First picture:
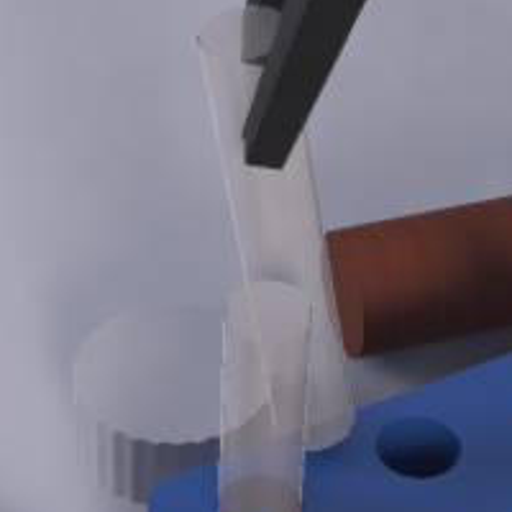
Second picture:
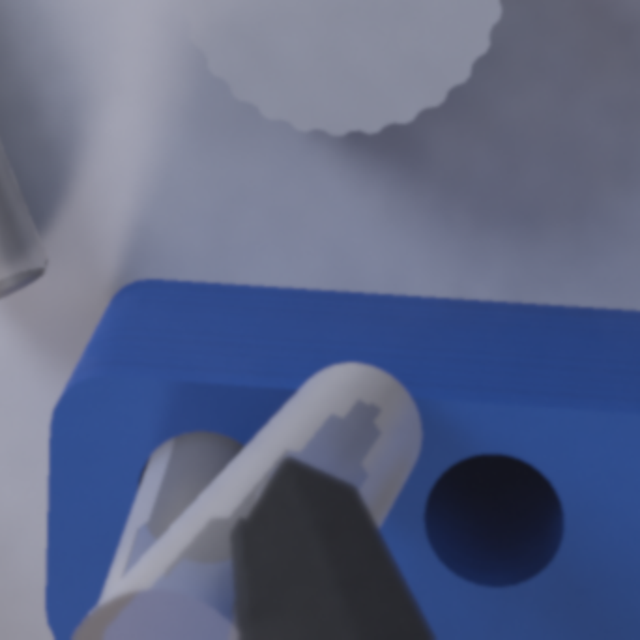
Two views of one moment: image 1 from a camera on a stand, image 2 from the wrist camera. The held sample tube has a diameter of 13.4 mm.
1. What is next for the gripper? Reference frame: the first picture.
Swing the held sample tube's tail end 10 degrees right, pivoting on its leading end. Move the held sample tube 17.2 mm right. Then slide it straight in.
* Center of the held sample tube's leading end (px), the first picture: (314, 424)
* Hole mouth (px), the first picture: (418, 447)
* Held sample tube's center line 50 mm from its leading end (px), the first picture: (271, 186)
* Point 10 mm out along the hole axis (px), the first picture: (422, 404)
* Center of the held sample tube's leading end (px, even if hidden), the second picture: (356, 428)
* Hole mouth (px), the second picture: (493, 520)
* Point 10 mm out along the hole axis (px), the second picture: (498, 560)
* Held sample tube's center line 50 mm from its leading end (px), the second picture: (254, 568)
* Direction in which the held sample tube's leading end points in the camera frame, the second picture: [0.26, 0.03, 0.96]
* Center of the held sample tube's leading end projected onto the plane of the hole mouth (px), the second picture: (357, 418)
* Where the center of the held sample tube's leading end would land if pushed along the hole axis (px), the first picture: (314, 437)
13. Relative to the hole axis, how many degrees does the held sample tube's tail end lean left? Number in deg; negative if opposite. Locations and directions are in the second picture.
7
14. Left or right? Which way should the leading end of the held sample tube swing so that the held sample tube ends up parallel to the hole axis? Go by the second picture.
Left
